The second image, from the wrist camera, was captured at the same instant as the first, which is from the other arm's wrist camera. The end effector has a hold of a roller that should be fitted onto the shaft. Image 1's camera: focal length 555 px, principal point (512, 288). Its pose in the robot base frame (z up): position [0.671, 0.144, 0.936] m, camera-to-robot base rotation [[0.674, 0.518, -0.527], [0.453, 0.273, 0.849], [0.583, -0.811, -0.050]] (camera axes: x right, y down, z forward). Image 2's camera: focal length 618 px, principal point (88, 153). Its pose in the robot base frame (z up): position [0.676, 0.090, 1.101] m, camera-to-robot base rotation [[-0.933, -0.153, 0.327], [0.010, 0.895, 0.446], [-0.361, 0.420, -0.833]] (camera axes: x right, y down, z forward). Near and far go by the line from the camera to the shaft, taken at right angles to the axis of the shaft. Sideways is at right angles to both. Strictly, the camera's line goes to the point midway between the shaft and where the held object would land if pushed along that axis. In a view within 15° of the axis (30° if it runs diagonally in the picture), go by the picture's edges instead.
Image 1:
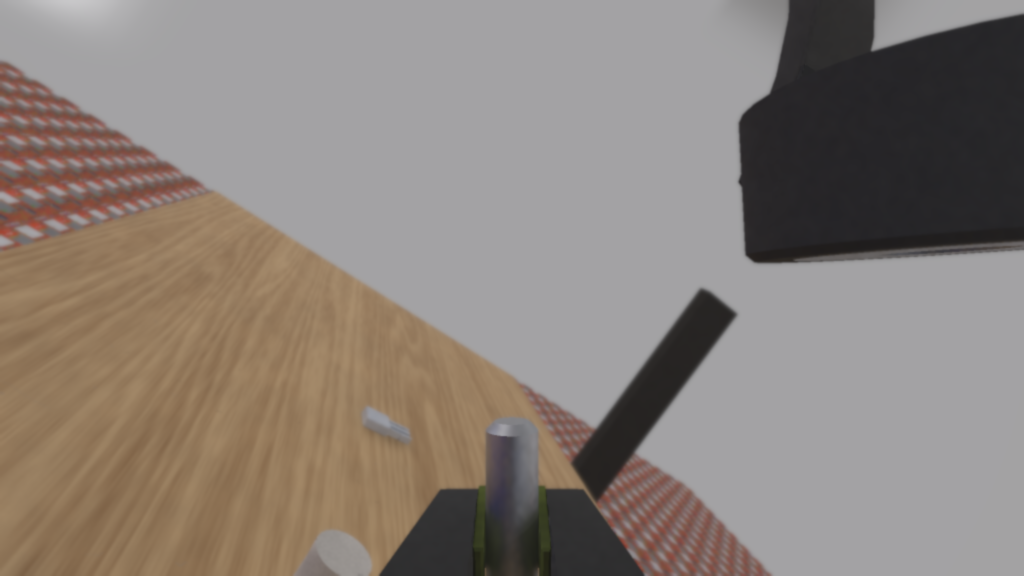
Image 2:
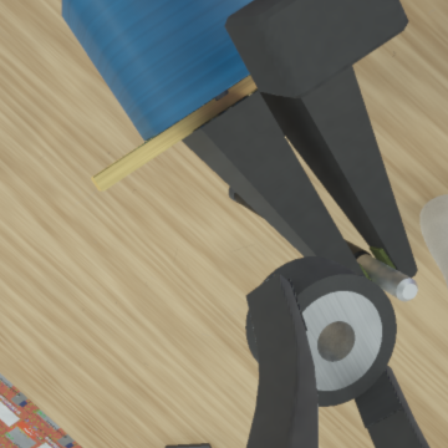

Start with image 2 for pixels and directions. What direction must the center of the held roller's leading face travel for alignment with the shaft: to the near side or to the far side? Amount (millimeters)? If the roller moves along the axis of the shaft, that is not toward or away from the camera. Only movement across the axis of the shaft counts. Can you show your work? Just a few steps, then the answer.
Image 2: leading end at (302, 317), shaft at (410, 291)
Image 1: leading end at (946, 251), shaft at (511, 420)
Let g be the gap along the axis, d the offset away from image 2's camera, and s the offset downward in image 2
s ≈ 24.1 mm
In image 2 it looks -18.1 mm out along the axis: 0.7 g + 0.71 d - 0.05 s = -18.1
In image 1 it looks 15.5 mm out along the axis: 0.98 g + 0.2 d + 0.08 s = 15.5
Solving: g = 23.4 mm, d = -46.9 mm
=> 46.9 mm to the far side

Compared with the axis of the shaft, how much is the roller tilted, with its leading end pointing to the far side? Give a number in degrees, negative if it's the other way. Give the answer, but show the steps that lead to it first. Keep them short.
Leading end at (302, 317)
10 mm back along its center line: (325, 333)
If it were straight, that would be at (323, 334)
The difference has a component of 0.2 px to the far side
At about 3.26 px/mm, that's 0.2 / 3.26 = 0.1 mm
Its back end leans asin(0.1 / 10) = 1° that way, so its leading end points to the near side
=> -1
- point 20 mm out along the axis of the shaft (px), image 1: (511, 290)
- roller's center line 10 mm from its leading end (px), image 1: (940, 144)
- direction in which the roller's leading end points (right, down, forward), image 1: [0.05, 1.00, -0.01]
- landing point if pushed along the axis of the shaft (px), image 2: (262, 283)
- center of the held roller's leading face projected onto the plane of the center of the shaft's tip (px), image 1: (950, 500)
